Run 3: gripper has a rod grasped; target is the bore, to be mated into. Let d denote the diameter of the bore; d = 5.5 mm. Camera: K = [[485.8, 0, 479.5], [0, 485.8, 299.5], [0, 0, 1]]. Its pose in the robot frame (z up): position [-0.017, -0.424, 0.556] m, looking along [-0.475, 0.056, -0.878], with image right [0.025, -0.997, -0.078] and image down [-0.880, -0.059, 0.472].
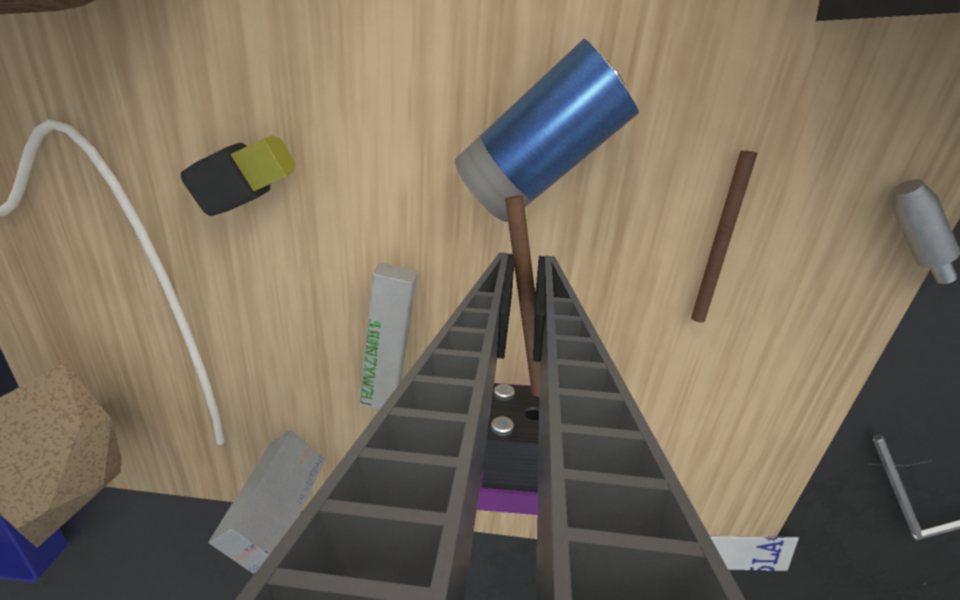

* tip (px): (539, 391)
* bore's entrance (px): (533, 413)
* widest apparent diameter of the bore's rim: 17 px
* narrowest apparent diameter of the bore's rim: 11 px
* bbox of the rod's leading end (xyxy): [531, 387, 547, 396]
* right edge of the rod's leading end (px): (547, 391)
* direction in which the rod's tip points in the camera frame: [0.16, 0.93, 0.35]
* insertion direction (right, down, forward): [-0.03, 0.88, 0.47]
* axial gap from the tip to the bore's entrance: 11 mm
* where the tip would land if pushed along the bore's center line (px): (536, 417)
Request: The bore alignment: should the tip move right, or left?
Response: left
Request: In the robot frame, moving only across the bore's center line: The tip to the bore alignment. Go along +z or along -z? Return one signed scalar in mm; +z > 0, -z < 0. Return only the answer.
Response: -2
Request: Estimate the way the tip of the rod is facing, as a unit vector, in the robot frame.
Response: [-0.97, -0.19, 0.12]
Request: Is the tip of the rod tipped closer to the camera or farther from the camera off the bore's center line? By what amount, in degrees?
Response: 6.0° closer
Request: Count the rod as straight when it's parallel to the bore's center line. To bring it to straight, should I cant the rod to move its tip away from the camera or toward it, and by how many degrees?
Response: Tip away from the camera, 6.0°
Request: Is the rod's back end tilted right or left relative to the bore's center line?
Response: left
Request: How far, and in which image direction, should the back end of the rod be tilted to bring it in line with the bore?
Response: 11.5° to the right
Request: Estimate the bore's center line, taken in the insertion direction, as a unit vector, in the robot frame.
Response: [-1.00, 0.00, 0.00]
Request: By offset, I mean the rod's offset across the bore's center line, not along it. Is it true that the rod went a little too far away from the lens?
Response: No
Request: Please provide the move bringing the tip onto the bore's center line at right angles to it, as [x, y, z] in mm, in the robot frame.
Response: [0.0, 1.0, -1.6]
